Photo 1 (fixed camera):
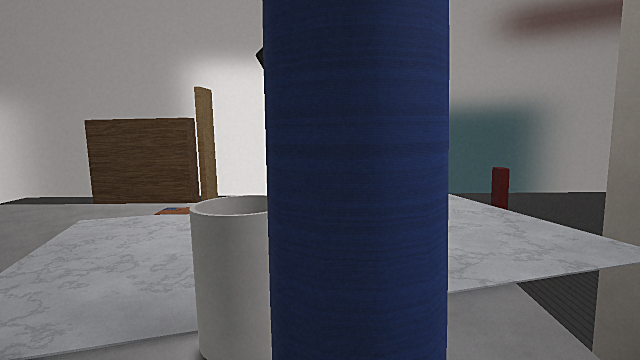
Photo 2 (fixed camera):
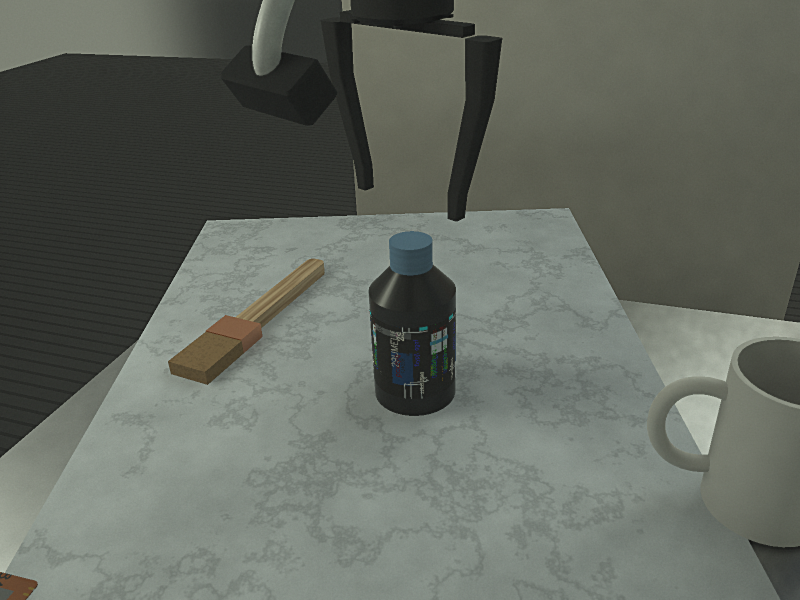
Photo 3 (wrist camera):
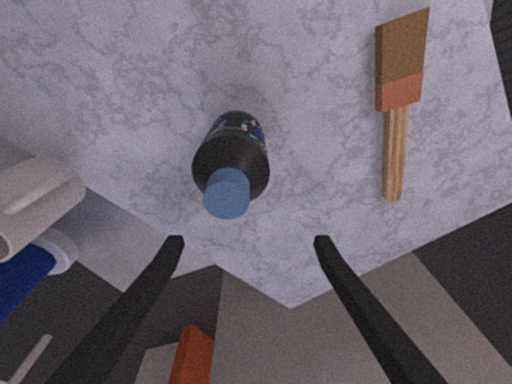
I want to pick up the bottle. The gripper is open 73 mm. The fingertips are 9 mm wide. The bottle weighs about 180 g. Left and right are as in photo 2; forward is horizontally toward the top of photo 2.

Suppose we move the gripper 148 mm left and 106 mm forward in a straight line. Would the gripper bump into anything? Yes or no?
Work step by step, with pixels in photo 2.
Path of the gripper's tip: (408, 201) to (219, 156)
Height above the table: 139 mm to 139 mm
Nothing is in the way.
Answer: No
